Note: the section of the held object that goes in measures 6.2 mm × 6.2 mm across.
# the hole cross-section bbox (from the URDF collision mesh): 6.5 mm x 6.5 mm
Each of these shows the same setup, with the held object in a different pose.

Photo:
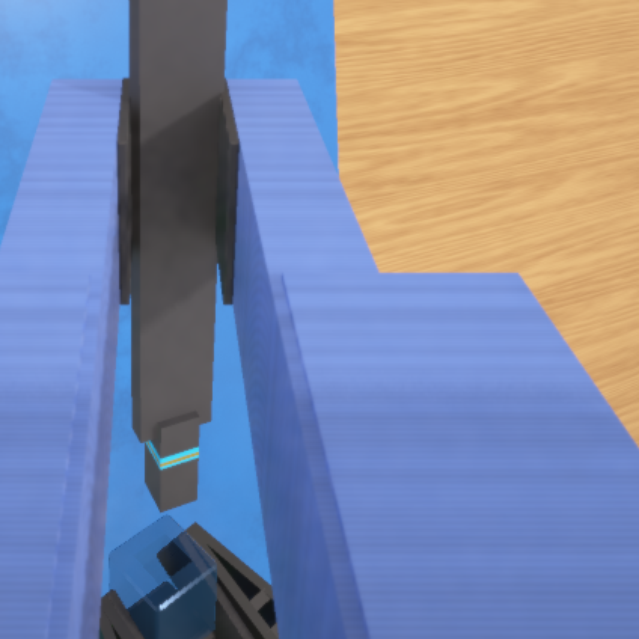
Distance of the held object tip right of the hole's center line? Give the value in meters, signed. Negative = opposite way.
0.0012

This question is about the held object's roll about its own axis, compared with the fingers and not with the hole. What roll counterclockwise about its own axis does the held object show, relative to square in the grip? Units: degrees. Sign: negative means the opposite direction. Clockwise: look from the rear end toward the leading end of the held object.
23.0

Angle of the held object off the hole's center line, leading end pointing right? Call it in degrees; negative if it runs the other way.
-0.3

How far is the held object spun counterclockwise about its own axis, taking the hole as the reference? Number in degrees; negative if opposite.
-15.9

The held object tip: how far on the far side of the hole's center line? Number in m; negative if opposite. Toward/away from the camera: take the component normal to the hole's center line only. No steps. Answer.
0.0035
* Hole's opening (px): (162, 558)
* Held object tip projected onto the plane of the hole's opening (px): (170, 539)

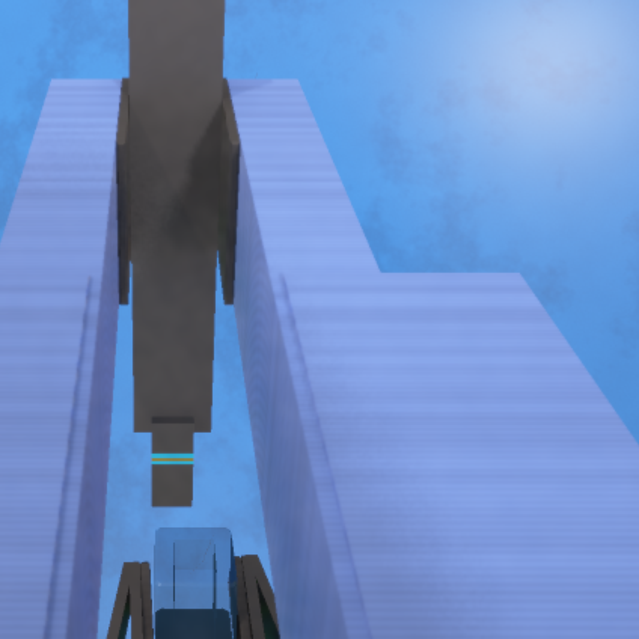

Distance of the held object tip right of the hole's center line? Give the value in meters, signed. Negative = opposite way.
-0.0037

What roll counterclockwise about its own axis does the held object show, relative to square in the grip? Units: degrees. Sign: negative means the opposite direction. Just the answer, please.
0.0

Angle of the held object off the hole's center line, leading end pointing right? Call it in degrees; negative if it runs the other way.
-0.4

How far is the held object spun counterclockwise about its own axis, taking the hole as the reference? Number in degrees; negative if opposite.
0.0

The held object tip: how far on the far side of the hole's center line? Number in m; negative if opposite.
-0.0004
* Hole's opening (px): (194, 554)
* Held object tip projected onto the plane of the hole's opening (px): (171, 555)

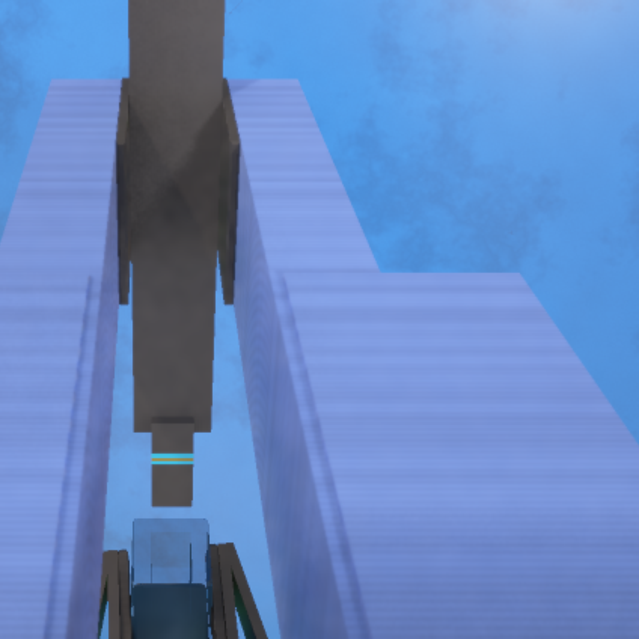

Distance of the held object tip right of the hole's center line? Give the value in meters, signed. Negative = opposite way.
0.0000

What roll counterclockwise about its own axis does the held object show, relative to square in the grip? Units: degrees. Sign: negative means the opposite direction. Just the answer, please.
0.0

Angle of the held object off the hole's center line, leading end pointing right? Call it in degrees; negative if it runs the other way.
0.0

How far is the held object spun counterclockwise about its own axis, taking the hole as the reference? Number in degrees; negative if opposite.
0.0

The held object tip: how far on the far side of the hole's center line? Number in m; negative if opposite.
0.0000
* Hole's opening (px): (171, 549)
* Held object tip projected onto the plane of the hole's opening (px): (171, 549)

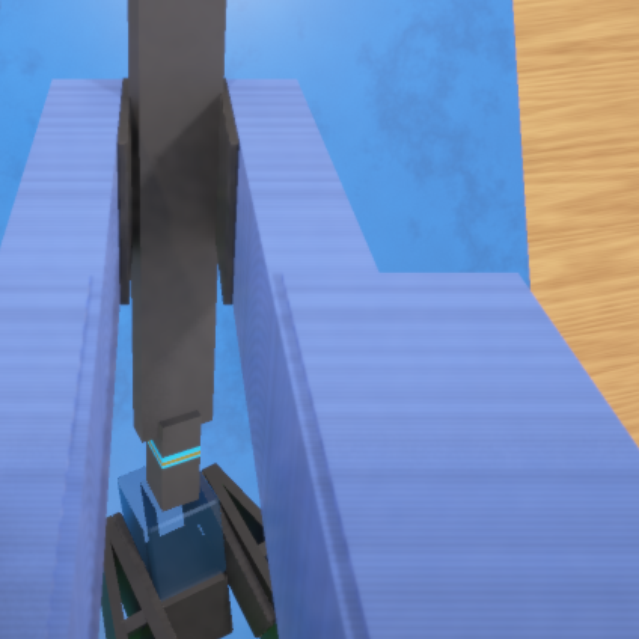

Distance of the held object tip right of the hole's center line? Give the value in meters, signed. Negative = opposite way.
0.0008

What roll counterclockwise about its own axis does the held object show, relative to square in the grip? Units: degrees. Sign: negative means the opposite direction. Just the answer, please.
23.0

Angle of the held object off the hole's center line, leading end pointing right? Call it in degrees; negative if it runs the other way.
-6.1

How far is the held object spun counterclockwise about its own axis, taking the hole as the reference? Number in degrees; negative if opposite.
-0.8

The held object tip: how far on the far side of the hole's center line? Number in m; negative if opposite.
-0.0016
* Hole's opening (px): (166, 487)
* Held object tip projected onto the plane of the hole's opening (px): (172, 494)

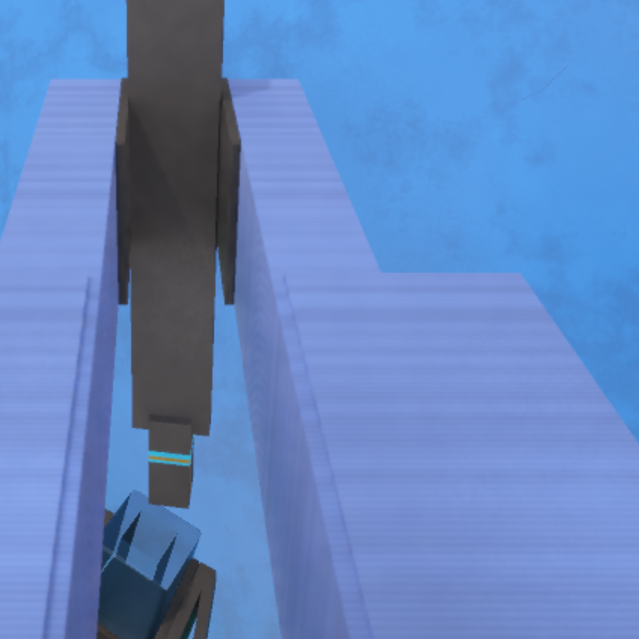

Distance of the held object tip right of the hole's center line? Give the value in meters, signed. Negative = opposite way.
0.0011

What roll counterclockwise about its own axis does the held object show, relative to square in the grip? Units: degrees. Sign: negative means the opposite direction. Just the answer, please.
-8.4

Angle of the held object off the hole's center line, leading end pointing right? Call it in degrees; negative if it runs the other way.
12.6

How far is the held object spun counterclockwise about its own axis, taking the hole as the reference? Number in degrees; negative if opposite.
20.0

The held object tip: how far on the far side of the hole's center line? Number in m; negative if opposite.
0.0057
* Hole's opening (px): (149, 535)
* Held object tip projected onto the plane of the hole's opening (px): (165, 509)

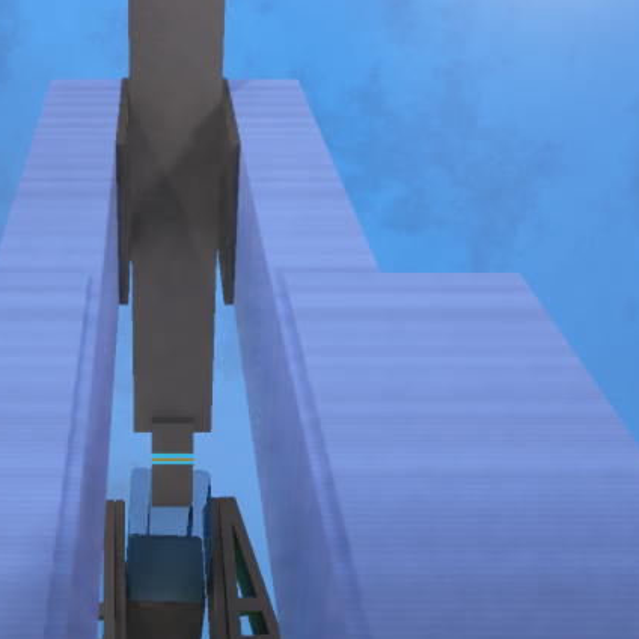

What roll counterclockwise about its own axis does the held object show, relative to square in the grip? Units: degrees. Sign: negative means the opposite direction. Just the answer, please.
0.0

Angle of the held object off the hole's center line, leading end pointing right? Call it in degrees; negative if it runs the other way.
3.3

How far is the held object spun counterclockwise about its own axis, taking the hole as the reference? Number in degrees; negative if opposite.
0.0

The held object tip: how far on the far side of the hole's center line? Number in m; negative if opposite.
0.0014
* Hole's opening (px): (171, 501)
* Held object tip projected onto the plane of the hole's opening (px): (171, 493)

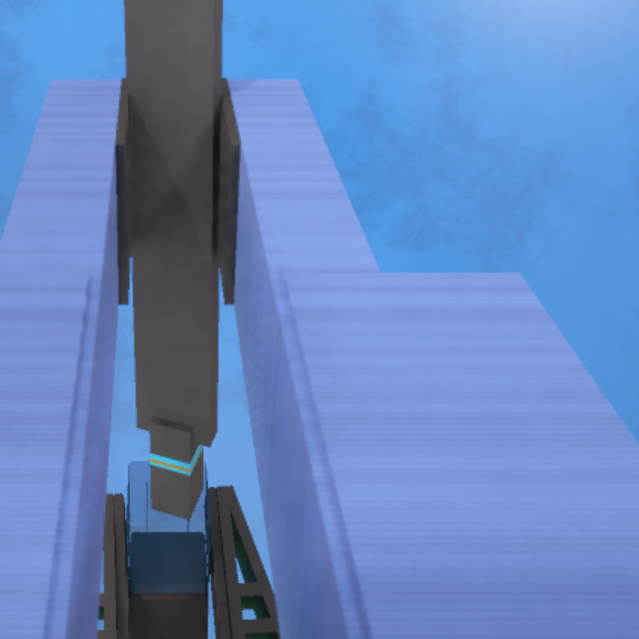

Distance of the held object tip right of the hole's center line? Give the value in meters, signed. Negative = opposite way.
0.0015

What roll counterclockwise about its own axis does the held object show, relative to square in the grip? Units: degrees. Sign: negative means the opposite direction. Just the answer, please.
-21.3

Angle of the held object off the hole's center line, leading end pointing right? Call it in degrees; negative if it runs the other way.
0.5

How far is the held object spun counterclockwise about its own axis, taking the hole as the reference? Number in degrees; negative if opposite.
-21.3

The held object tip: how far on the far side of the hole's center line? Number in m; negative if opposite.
-0.0022
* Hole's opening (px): (167, 489)
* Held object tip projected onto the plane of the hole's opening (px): (177, 501)

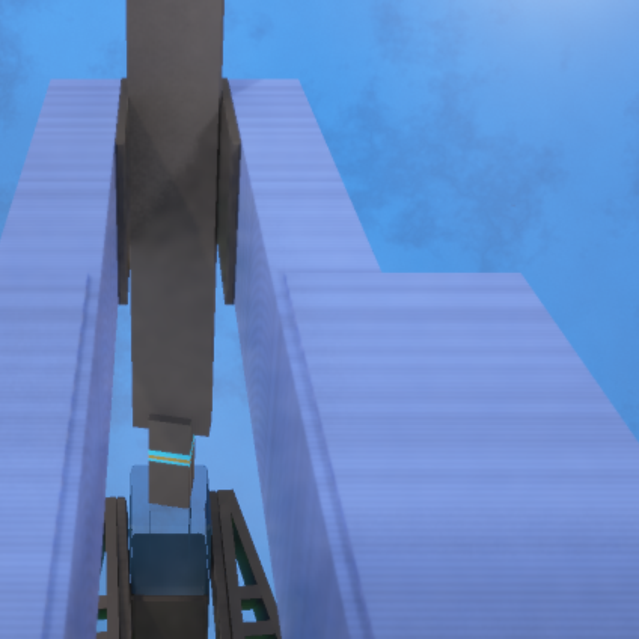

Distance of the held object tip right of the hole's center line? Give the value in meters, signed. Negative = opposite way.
0.0003

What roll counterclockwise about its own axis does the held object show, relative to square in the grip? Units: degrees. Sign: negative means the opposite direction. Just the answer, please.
-10.3

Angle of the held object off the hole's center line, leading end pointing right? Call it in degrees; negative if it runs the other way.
0.0

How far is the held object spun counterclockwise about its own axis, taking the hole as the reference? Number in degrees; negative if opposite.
-10.3

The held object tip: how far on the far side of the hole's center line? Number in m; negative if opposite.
-0.0016
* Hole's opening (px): (169, 494)
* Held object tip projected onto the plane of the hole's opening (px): (171, 502)
